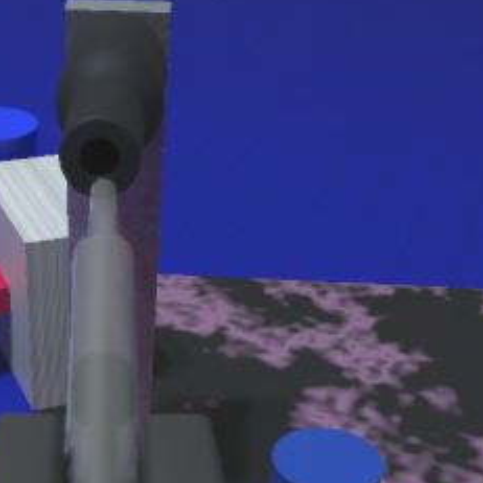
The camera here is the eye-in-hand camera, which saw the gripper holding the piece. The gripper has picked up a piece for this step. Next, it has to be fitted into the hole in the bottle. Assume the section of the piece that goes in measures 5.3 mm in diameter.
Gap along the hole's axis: 3.3 mm
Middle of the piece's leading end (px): (103, 190)
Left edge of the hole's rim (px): (78, 155)
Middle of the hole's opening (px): (99, 159)
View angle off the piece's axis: 29°
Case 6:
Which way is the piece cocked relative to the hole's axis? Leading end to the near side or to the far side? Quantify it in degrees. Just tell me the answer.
Near side, 5°
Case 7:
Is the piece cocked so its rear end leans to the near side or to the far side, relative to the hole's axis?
Far side
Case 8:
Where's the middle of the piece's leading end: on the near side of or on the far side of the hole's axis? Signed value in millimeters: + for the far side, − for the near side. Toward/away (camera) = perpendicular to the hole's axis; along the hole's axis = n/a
3.7
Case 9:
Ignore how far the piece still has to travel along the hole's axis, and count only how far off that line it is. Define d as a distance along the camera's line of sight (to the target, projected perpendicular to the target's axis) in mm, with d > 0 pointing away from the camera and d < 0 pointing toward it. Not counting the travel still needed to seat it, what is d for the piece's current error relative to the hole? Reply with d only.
3.7
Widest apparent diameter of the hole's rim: 43 px
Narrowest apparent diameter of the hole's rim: 41 px
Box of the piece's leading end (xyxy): [91, 178, 116, 201]
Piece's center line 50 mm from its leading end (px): (103, 379)
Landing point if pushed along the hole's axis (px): (105, 182)
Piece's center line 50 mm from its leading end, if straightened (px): (78, 346)
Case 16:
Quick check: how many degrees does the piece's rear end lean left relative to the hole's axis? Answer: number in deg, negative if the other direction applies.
-5
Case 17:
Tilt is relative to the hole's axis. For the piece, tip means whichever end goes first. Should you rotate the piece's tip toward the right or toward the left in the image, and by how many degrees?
Toward the right, 5°
